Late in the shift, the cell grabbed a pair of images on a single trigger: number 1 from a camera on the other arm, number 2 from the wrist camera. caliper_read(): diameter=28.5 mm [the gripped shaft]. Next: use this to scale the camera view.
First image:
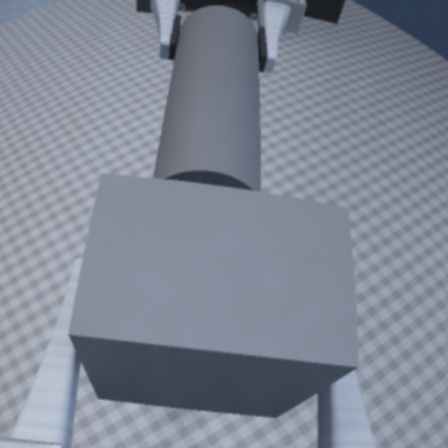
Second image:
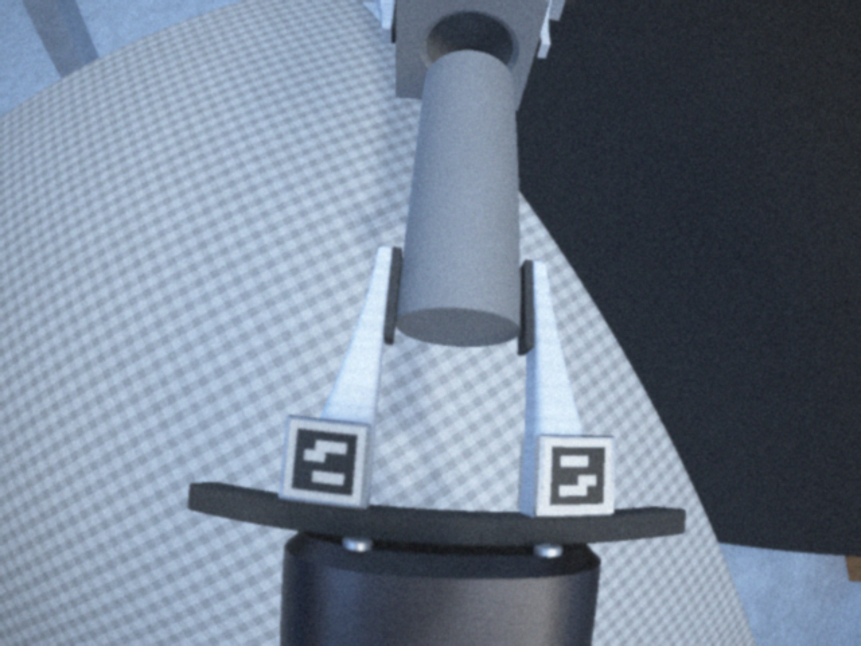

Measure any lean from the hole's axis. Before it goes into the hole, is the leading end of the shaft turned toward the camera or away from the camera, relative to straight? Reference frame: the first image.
toward
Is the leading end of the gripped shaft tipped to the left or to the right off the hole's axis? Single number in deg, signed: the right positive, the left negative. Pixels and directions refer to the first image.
-1
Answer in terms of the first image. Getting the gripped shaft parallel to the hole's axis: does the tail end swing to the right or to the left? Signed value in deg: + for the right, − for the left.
-1
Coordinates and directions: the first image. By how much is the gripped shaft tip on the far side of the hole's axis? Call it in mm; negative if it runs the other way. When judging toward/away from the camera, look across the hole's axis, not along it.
3.6
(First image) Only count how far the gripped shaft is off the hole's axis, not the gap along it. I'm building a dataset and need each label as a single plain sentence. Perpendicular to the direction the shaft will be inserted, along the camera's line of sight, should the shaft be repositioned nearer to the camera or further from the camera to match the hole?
It should be repositioned nearer to the camera.
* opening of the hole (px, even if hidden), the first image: (203, 252)
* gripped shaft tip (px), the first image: (204, 207)
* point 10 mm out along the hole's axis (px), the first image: (206, 216)
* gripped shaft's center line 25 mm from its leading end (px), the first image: (210, 140)
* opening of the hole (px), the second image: (469, 51)
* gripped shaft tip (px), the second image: (468, 84)
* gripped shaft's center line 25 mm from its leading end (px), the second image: (467, 138)
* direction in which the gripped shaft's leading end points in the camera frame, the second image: [0.08, -0.95, 0.31]
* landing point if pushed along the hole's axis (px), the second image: (469, 59)
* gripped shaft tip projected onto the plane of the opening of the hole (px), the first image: (200, 259)
